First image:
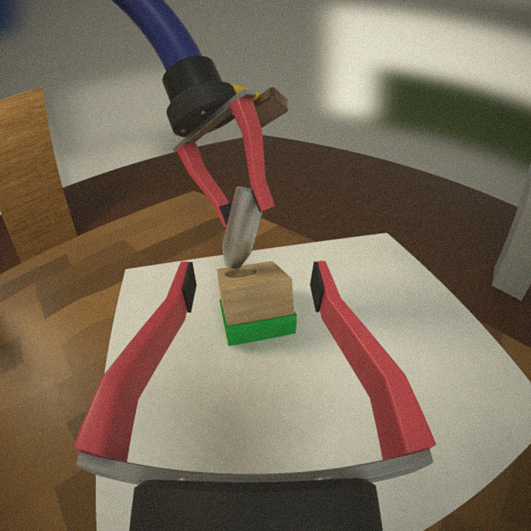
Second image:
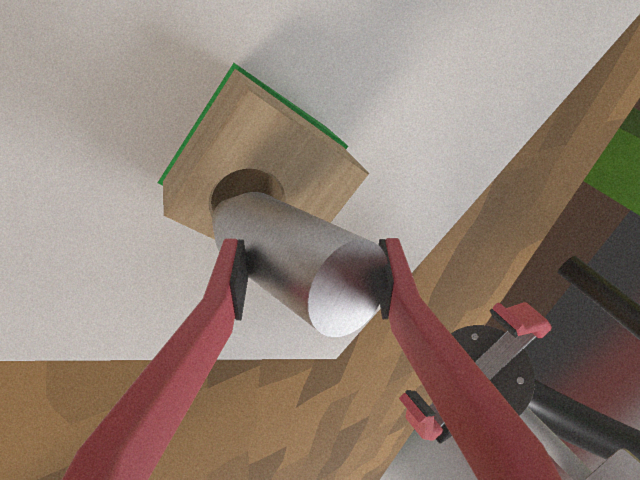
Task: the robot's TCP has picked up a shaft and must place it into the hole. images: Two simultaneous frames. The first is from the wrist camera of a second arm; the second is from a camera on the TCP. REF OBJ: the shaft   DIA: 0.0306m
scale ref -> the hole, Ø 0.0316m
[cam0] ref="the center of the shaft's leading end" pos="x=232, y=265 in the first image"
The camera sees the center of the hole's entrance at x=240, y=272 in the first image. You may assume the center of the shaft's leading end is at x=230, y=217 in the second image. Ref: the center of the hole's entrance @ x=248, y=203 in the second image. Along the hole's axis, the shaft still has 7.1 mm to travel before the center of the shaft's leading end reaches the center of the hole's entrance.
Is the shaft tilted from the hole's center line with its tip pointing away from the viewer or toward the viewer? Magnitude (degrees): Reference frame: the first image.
9 degrees away
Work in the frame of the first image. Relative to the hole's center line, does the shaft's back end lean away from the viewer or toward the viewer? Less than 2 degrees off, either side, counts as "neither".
toward
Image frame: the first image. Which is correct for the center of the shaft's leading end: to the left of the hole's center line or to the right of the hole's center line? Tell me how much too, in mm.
7.6 mm left
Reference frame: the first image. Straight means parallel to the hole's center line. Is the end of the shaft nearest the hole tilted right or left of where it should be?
left
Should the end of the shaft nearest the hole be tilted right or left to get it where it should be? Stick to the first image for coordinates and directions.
right
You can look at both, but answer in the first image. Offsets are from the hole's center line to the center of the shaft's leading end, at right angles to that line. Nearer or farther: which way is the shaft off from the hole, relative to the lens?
Farther
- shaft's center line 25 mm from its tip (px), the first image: x=238, y=243
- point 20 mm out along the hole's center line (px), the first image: x=238, y=253
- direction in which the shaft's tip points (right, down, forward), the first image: [-0.26, 0.90, 0.35]
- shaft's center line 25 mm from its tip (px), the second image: x=259, y=234
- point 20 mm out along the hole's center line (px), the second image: x=256, y=224
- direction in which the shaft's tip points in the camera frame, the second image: [-0.60, -0.30, 0.74]
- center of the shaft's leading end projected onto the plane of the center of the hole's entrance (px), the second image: x=228, y=209
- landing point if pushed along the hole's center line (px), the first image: x=233, y=272
